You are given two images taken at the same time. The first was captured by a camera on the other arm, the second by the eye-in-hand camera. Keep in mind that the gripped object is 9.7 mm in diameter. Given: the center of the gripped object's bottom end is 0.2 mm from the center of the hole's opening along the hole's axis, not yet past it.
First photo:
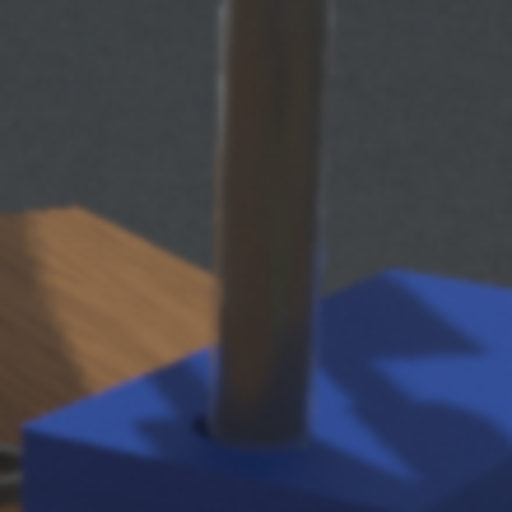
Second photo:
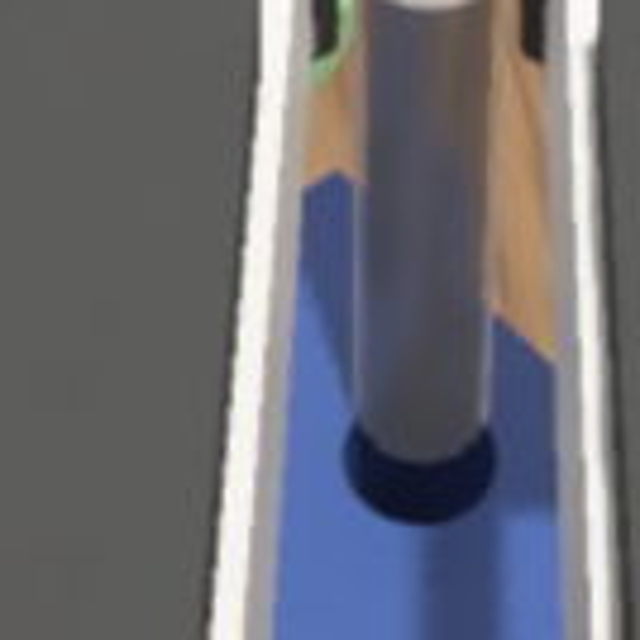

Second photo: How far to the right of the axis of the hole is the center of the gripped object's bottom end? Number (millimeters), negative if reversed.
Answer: 0
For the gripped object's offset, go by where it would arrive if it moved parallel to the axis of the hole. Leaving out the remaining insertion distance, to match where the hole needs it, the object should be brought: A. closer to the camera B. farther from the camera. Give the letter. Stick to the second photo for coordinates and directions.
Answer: A
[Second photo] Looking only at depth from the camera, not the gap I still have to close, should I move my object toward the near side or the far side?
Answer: Toward the near side.
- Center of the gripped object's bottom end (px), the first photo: (260, 437)
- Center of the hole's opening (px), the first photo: (249, 426)
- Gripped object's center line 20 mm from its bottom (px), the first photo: (269, 222)
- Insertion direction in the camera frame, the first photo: [-0.01, 0.95, 0.31]
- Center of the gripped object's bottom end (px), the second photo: (421, 407)
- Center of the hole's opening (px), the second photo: (419, 456)
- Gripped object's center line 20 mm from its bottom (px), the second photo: (425, 215)
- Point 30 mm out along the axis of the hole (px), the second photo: (431, 158)
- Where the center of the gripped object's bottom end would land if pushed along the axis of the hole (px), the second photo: (421, 409)
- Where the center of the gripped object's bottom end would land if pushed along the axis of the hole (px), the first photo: (260, 439)
